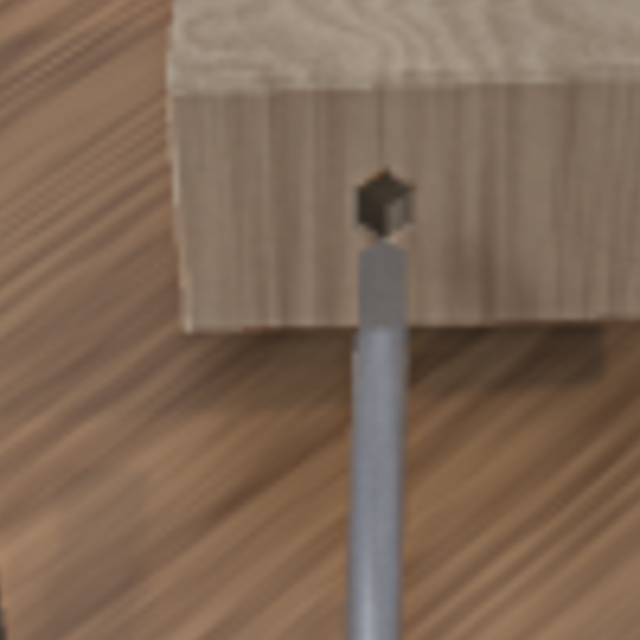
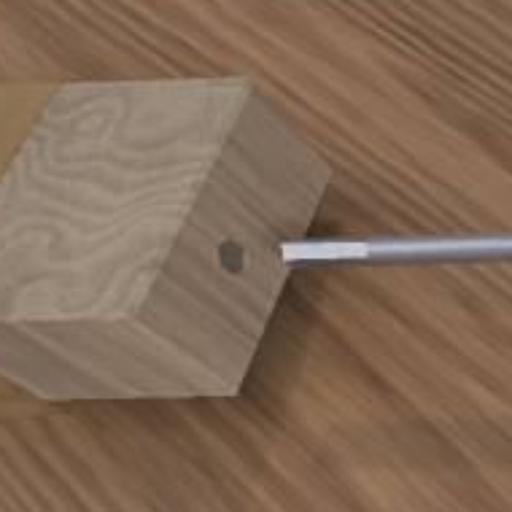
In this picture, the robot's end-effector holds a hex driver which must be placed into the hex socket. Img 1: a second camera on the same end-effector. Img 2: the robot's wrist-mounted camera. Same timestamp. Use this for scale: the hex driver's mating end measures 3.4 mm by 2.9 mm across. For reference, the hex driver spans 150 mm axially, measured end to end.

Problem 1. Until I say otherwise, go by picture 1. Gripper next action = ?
It's lined up and straight, so guide it straight in.
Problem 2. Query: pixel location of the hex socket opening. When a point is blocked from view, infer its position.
(385, 208)
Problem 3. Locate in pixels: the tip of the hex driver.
(383, 264)
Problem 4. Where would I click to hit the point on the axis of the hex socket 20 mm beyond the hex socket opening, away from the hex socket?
(380, 393)
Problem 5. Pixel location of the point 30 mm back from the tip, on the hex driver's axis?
(374, 564)
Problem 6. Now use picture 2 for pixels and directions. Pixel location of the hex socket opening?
(234, 257)
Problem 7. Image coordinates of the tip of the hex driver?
(290, 254)
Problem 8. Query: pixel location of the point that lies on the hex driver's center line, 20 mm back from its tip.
(461, 248)
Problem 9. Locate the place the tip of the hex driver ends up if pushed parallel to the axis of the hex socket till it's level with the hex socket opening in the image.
(232, 255)
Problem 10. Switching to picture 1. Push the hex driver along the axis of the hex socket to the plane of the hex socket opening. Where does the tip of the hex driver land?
(384, 204)
